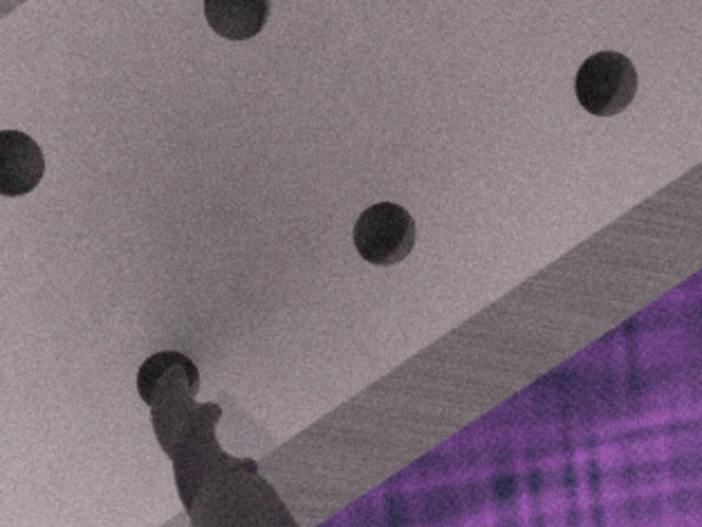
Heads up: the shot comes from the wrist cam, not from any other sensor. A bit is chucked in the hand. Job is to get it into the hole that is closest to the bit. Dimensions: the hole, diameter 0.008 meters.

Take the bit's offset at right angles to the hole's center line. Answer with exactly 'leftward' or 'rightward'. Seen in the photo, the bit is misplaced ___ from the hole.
rightward

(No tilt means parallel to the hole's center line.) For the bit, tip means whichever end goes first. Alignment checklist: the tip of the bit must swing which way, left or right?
right
